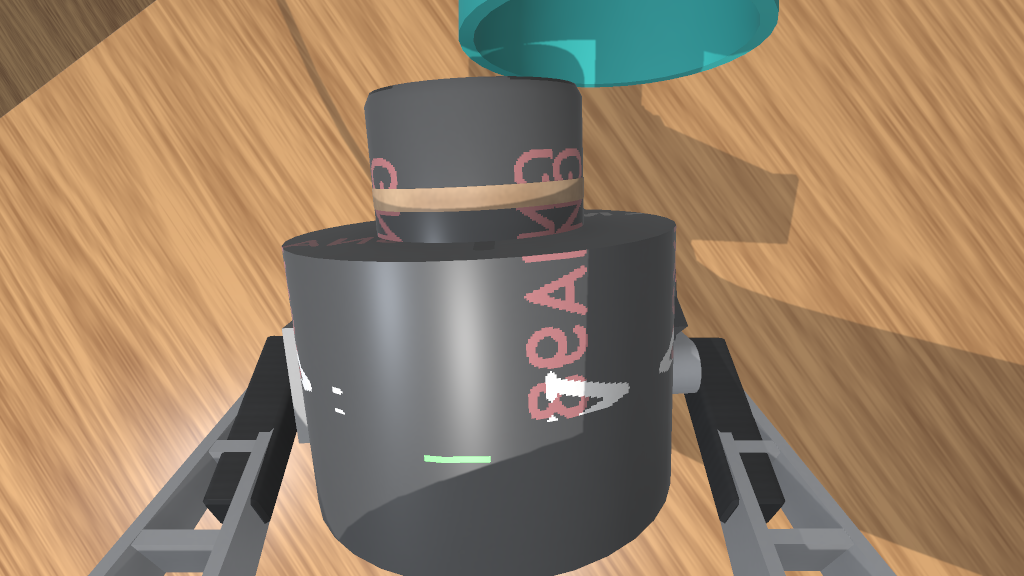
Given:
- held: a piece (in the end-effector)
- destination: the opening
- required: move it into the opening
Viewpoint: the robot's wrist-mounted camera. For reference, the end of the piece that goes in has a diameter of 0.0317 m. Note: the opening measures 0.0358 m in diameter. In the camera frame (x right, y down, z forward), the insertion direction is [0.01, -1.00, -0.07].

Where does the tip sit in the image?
(473, 92)
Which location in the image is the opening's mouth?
(610, 42)
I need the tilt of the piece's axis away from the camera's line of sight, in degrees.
83°
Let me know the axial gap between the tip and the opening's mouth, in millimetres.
4 mm
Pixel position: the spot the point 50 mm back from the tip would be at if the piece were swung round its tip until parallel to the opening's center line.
(472, 424)
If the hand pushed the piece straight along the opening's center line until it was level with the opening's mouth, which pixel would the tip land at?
(473, 63)
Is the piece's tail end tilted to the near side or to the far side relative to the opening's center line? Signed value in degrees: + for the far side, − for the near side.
9
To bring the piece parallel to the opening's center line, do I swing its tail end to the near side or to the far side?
near side
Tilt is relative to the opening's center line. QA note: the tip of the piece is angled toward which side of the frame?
Left
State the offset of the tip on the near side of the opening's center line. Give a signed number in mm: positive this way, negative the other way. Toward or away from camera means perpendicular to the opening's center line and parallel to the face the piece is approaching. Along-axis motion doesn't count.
-8
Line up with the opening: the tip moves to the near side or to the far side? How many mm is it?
near side, 8 mm
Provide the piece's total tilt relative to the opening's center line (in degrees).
10°
